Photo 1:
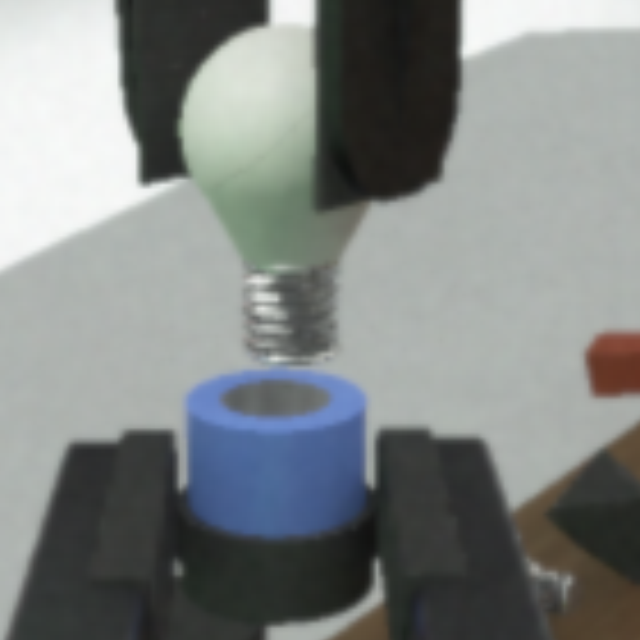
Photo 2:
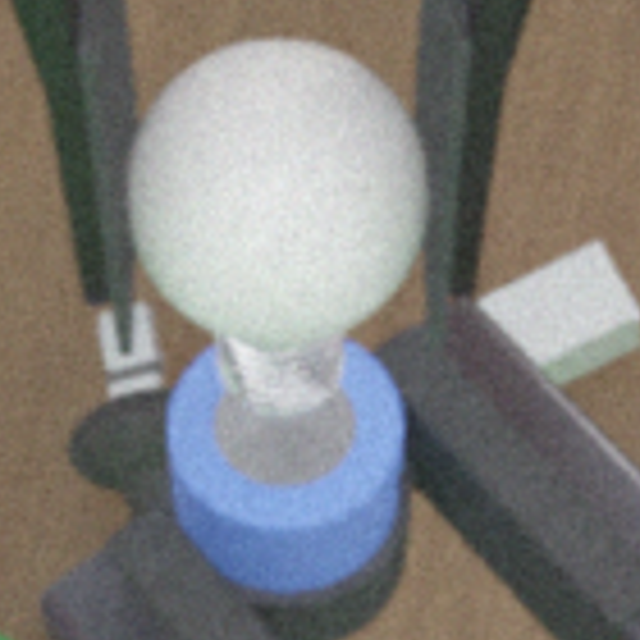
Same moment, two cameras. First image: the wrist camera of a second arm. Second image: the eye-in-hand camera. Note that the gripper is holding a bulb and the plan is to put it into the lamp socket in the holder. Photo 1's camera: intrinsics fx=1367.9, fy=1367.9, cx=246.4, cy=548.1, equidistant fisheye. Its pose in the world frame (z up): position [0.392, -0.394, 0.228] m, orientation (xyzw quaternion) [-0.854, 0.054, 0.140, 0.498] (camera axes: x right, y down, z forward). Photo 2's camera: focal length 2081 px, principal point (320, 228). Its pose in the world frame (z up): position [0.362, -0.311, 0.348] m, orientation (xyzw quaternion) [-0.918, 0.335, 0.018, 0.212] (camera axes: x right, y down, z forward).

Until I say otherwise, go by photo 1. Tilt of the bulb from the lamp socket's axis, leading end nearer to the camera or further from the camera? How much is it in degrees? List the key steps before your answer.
If it were straight, the bulb would be seen about 72° from end-on
It's seen about 72° from end-on
Its tail end leans 72 - 72 = 0°
Answer: 0°

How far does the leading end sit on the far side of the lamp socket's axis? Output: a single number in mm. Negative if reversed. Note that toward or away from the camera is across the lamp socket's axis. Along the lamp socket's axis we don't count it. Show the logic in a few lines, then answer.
Photo 1: leading end at (292, 351), lamp socket at (275, 398)
Photo 2: leading end at (281, 363), lamp socket at (285, 423)
Let g be the gap along the axis, d the offset away from photo 1's camera, and s the offset to the right in photo 1
s ≈ 2.0 mm
In photo 1 it looks 5.6 mm out along the axis: 0.94 g + 0.34 d = 5.6
In photo 2 it looks -0.2 mm across the axis (right is positive): -0.61 d + 0.79 s = -0.2
Solving: g = 4.9 mm, d = 2.9 mm
Answer: 2.9
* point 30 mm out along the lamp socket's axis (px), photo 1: (272, 148)
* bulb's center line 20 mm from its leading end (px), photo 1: (290, 187)
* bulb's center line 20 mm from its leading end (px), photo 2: (278, 239)
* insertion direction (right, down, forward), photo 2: [0.00, 0.57, 0.82]
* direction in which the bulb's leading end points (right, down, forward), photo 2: [0.00, 0.57, 0.82]
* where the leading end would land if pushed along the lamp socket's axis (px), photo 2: (282, 390)
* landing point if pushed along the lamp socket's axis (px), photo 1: (292, 389)
